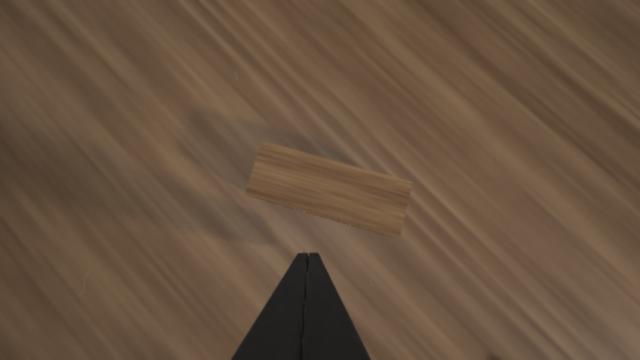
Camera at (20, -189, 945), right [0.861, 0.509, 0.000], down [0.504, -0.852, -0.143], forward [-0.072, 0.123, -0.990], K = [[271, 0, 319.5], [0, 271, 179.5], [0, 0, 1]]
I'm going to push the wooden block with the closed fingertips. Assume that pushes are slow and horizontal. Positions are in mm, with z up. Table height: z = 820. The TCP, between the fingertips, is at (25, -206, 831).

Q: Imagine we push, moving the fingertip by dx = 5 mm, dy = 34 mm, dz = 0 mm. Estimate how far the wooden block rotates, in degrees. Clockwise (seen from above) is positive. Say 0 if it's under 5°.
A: -29

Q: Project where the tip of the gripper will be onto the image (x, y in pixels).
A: (361, 195)

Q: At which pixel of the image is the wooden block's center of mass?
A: (328, 191)

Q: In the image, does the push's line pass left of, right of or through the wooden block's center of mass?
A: Right of it

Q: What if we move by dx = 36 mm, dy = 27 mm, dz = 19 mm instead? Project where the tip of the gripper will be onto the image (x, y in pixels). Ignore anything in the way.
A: (439, 255)
